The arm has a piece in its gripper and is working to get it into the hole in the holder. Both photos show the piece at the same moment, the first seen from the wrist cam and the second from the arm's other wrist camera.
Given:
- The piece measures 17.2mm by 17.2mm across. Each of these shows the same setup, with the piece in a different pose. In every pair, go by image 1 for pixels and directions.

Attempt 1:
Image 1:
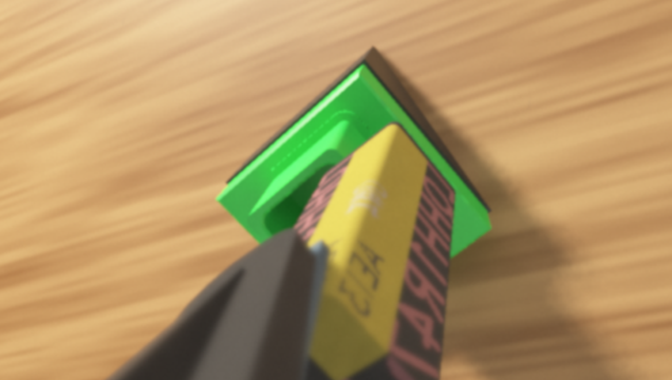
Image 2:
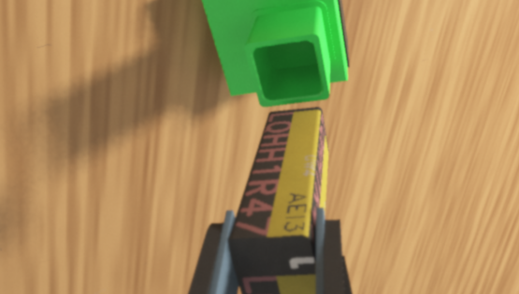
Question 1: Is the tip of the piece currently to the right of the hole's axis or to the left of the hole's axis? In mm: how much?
Right, 8.7 mm
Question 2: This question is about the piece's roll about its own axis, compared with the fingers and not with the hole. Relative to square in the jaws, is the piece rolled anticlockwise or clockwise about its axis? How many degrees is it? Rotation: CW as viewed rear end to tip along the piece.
Anticlockwise, 4 degrees
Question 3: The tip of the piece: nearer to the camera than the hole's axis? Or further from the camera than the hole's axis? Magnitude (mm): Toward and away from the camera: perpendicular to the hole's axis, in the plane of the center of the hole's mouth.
Nearer, 14.8 mm
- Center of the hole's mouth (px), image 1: (327, 228)
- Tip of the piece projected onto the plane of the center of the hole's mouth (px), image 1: (391, 170)

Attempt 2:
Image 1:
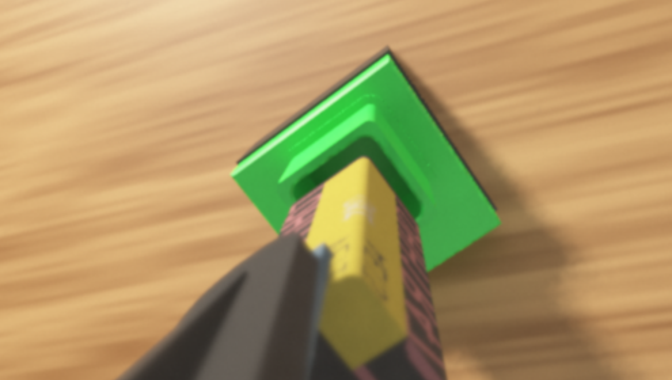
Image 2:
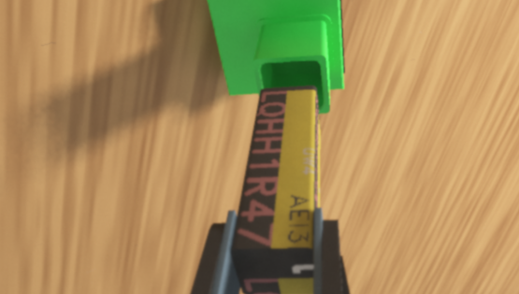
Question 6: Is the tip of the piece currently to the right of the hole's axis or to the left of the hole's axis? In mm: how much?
0.0 mm
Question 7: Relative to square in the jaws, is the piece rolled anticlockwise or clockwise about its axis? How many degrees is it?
0 degrees
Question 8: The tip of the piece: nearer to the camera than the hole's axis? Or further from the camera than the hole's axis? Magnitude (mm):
0.0 mm
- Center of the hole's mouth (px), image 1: (357, 201)
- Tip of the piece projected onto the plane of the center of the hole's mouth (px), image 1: (357, 201)
